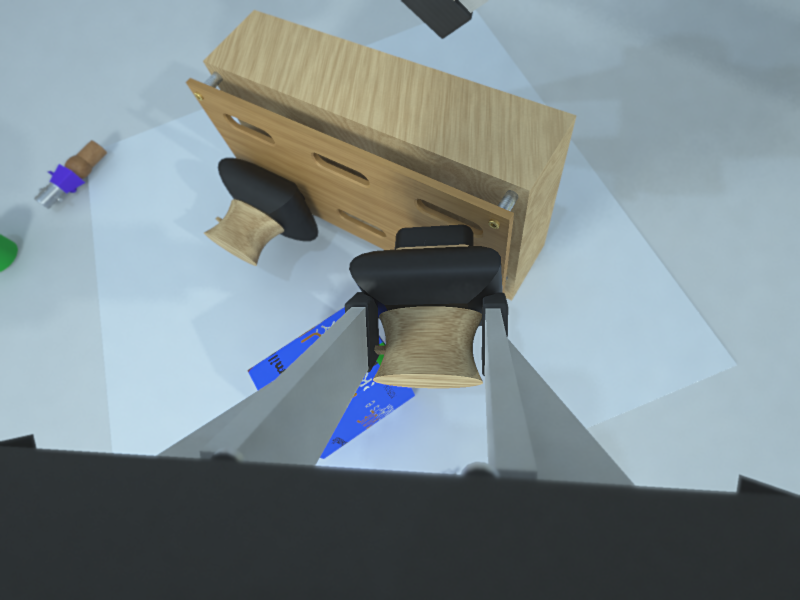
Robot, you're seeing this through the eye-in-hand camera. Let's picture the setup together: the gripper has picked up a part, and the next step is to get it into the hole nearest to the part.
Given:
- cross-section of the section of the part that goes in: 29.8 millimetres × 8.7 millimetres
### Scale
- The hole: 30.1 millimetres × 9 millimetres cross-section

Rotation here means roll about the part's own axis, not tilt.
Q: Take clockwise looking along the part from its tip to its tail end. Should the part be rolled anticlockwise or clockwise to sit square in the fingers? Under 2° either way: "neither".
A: anticlockwise

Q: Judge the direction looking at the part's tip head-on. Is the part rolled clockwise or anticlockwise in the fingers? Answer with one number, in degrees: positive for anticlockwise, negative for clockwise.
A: -4

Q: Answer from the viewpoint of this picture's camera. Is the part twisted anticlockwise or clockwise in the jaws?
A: anticlockwise
